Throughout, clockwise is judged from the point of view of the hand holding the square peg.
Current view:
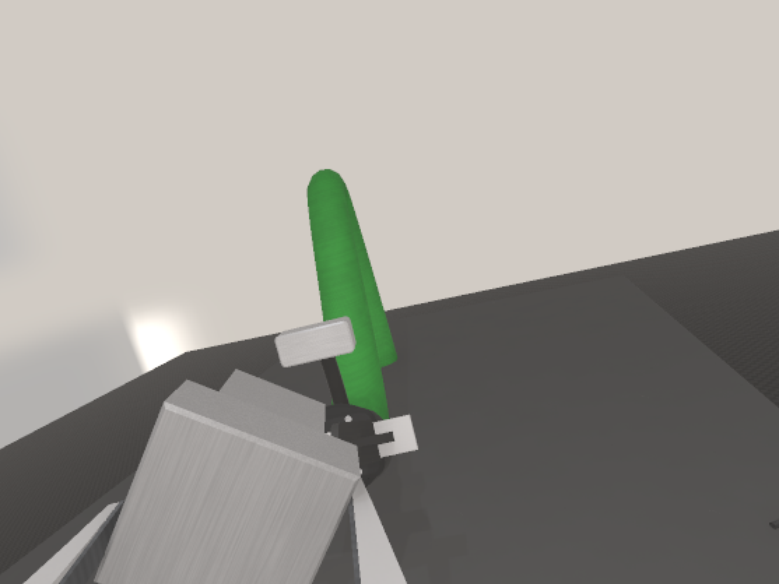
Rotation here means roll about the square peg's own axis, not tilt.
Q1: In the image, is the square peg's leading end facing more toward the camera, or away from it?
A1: Away

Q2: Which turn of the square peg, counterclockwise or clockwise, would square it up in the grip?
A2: Counterclockwise

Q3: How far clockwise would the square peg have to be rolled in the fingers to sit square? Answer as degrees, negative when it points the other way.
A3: -29
